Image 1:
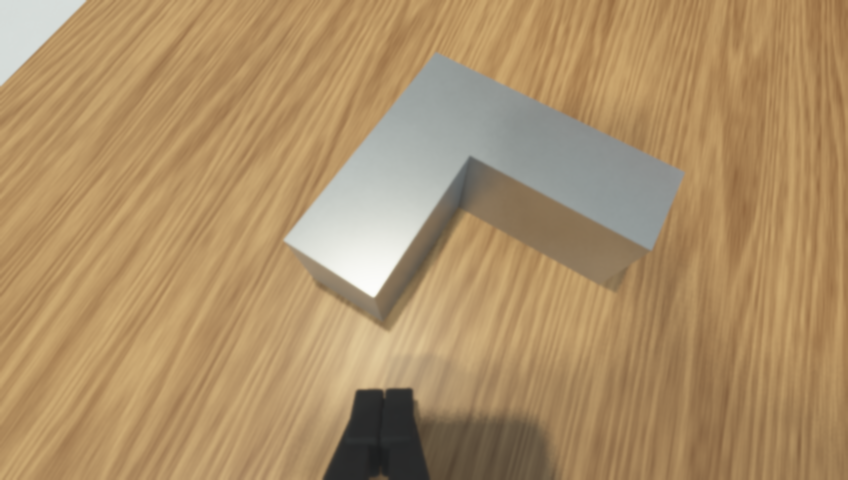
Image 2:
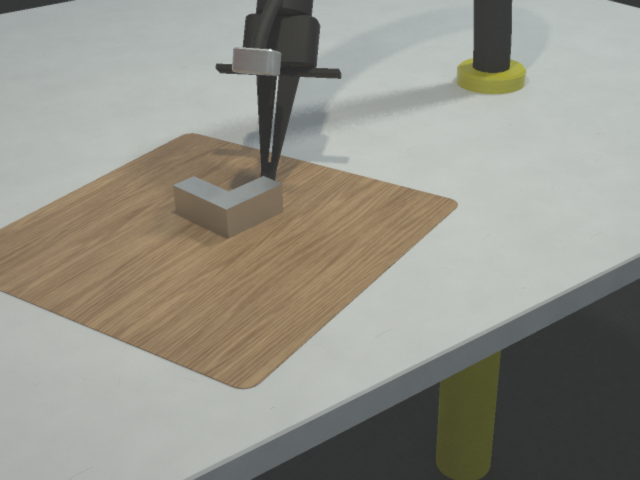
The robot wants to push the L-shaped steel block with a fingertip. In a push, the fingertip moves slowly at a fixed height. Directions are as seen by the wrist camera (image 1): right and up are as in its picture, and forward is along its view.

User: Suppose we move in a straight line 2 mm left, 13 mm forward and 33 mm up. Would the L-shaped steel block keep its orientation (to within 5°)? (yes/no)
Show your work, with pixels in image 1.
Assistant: The push goes from (384, 404) to (383, 265).
In image 1, it goes mostly up.
The center of mass is at (471, 188).
The push's line passes left of the center of mass.
Pushing up, left of the center of mass, turns it clockwise.
Answer: no
